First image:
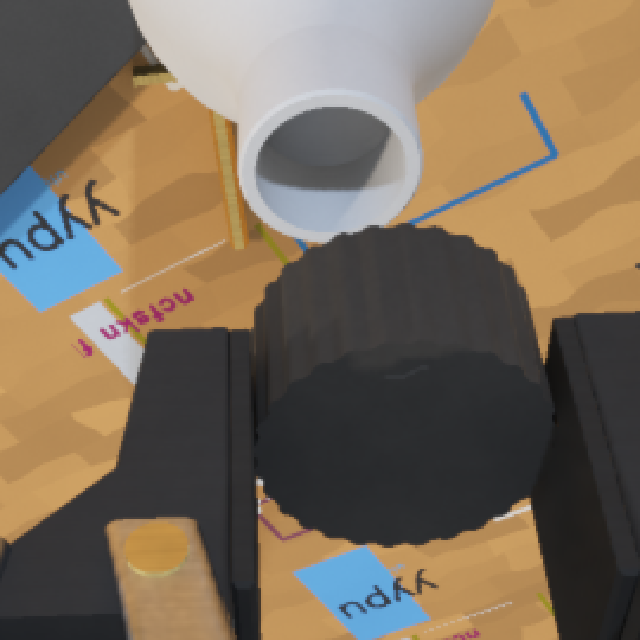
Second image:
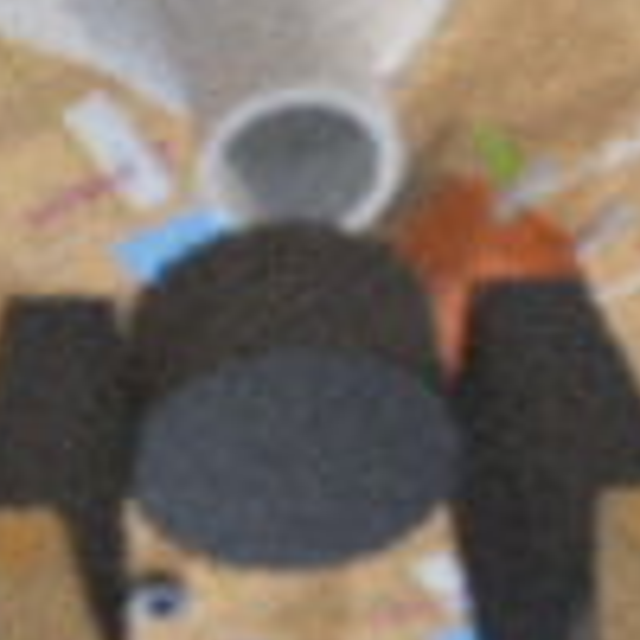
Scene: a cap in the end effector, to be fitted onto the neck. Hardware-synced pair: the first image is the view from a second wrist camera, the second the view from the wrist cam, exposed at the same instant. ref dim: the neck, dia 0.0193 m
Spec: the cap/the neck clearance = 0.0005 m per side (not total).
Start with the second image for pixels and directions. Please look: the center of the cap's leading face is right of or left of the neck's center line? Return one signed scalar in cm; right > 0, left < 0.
-0.40
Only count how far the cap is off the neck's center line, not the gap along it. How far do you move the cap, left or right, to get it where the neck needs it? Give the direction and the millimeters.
4.0 mm right
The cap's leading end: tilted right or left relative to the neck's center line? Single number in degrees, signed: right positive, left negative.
0.5
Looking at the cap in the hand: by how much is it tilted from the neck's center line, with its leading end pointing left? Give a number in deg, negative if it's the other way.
-0.5
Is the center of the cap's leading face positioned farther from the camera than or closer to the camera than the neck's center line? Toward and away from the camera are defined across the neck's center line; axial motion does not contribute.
closer
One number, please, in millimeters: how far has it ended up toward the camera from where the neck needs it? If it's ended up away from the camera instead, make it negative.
+1.9 mm
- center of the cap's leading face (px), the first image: (389, 334)
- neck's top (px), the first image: (330, 171)
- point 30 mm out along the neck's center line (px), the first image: (347, 372)
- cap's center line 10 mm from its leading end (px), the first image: (399, 412)
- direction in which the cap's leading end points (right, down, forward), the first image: [-0.01, -0.73, 0.68]
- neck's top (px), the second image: (297, 171)
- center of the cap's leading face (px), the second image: (277, 339)
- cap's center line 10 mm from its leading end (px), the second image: (288, 427)
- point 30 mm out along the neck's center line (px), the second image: (336, 400)
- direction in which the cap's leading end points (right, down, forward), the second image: [-0.01, -0.73, 0.68]
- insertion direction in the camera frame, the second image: [-0.02, -0.73, 0.69]
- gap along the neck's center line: 2.39 cm
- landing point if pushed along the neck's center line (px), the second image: (252, 162)
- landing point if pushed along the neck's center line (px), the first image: (371, 180)
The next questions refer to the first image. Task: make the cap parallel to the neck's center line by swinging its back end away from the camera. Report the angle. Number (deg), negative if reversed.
0.2
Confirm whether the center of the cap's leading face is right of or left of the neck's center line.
right
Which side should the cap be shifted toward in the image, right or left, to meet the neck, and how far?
Left, 4.1 mm
